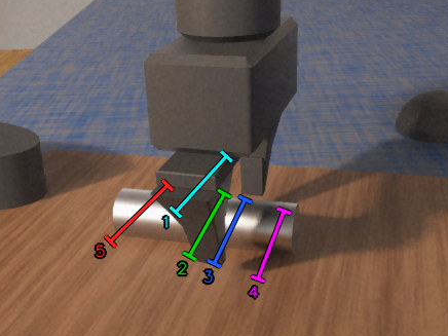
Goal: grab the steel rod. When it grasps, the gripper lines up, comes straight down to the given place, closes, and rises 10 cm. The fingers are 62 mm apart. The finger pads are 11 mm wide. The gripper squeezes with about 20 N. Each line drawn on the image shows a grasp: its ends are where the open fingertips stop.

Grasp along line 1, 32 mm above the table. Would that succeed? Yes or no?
No
